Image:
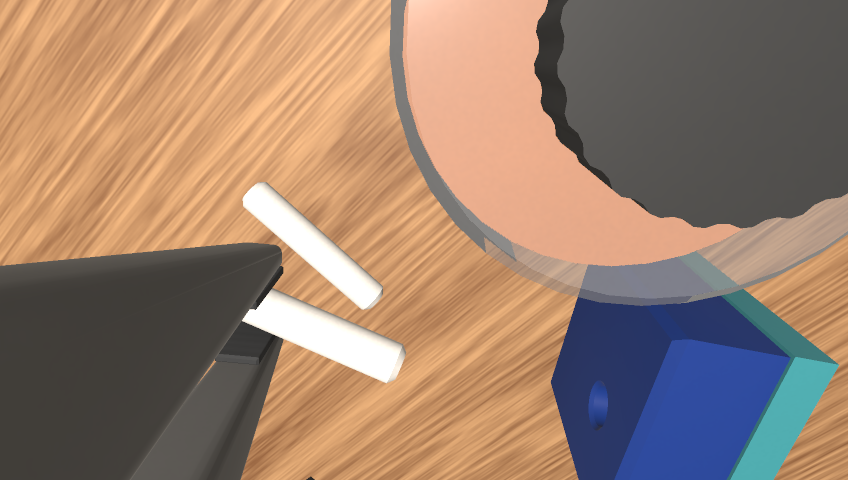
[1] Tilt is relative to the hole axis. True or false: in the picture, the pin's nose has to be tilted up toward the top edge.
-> True
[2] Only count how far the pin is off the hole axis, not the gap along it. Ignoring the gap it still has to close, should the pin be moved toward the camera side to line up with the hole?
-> No
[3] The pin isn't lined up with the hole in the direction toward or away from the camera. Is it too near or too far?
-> Too near
